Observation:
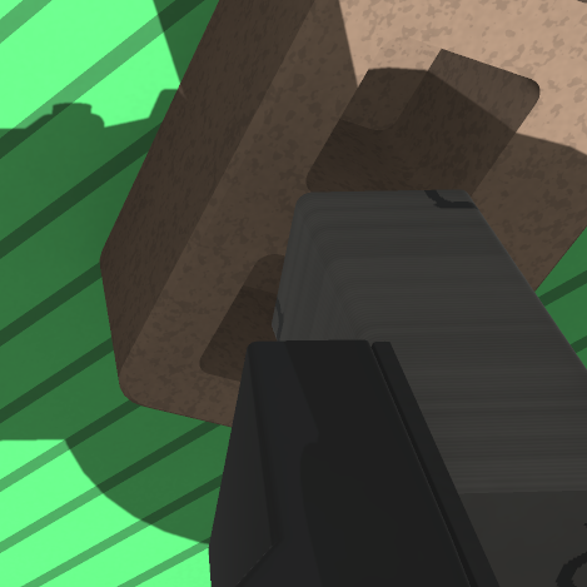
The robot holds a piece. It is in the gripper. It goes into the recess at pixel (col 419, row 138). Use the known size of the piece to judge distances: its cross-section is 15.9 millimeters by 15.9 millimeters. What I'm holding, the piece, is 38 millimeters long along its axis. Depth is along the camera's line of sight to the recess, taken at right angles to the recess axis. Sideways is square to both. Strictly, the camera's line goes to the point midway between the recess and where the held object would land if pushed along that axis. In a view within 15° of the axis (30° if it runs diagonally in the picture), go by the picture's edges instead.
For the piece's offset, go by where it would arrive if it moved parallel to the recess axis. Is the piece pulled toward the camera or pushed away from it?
pushed
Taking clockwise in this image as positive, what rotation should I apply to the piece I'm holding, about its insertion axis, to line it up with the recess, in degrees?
+18.4°
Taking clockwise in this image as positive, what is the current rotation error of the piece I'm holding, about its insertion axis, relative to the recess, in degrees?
-18.4°
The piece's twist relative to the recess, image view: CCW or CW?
CCW
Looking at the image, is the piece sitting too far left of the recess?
Yes
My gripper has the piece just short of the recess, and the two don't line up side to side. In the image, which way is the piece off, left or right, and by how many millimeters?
Left, 9.6 mm
